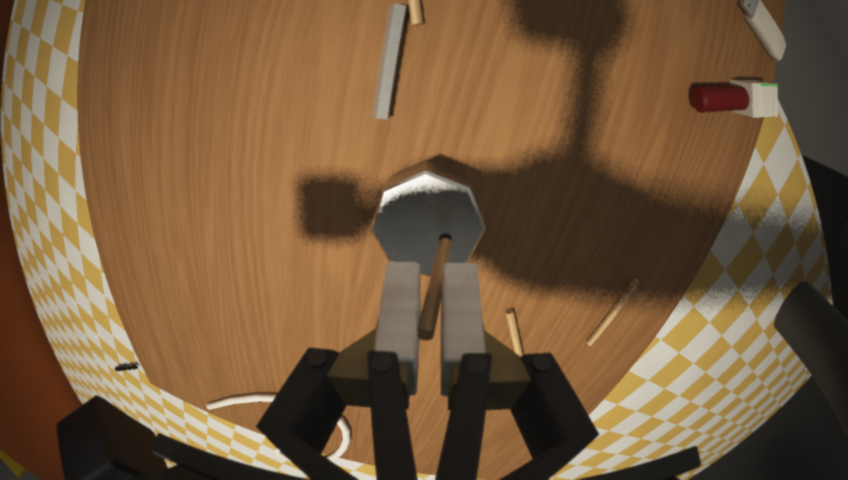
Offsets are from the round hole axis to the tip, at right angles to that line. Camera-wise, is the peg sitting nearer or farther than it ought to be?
nearer

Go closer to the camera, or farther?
Farther.

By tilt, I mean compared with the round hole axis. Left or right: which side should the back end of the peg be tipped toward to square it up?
Right

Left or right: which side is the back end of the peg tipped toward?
Left
